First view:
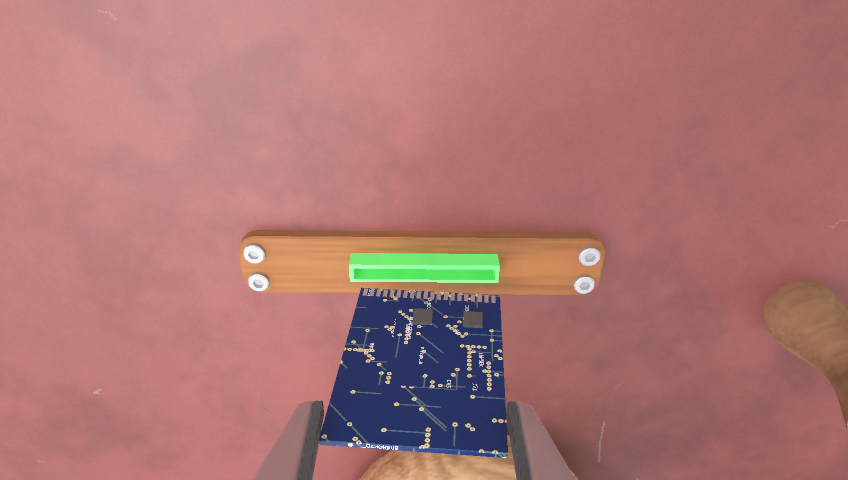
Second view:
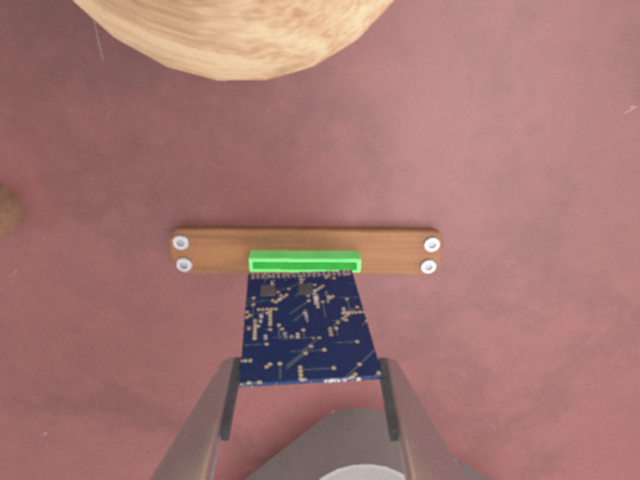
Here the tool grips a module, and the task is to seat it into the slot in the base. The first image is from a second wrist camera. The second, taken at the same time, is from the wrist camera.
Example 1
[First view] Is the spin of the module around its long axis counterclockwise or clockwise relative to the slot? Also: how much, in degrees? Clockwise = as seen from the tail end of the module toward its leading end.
0 degrees
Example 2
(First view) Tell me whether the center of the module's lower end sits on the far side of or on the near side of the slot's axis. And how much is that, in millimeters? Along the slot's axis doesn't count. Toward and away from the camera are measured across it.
far side, 1.5 mm
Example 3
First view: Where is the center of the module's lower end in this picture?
(430, 293)
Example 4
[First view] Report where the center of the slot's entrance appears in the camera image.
(424, 274)
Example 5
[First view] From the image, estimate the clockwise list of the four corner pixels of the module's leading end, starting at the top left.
(361, 287), (499, 294), (498, 299), (362, 291)
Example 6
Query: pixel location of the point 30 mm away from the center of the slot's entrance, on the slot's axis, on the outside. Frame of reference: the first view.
(425, 338)
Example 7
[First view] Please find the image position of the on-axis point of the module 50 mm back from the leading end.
(415, 422)
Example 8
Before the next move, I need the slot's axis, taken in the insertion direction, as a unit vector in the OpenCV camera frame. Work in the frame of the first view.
[-0.01, -0.52, 0.85]
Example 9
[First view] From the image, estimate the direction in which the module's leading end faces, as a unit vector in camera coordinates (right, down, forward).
[0.08, -0.52, 0.85]
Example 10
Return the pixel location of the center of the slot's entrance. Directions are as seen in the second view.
(305, 265)
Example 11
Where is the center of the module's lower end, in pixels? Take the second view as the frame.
(300, 273)
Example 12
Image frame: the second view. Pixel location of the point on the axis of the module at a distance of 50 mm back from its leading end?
(309, 362)
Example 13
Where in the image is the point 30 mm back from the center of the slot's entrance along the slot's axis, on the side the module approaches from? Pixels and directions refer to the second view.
(303, 310)
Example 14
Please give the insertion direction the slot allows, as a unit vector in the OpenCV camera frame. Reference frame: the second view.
[-0.01, -0.48, 0.88]
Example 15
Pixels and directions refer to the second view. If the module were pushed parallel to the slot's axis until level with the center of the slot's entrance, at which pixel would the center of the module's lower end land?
(300, 262)
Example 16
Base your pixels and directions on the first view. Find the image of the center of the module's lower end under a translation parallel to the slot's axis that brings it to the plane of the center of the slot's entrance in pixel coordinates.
(429, 278)
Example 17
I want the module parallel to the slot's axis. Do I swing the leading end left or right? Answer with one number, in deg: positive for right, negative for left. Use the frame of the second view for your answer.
+5
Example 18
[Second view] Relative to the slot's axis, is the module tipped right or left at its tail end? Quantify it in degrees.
right, 5 degrees
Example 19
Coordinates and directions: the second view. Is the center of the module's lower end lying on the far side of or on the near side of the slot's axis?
near side
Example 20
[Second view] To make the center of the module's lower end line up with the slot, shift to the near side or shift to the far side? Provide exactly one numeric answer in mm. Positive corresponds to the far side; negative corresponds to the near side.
+1.4
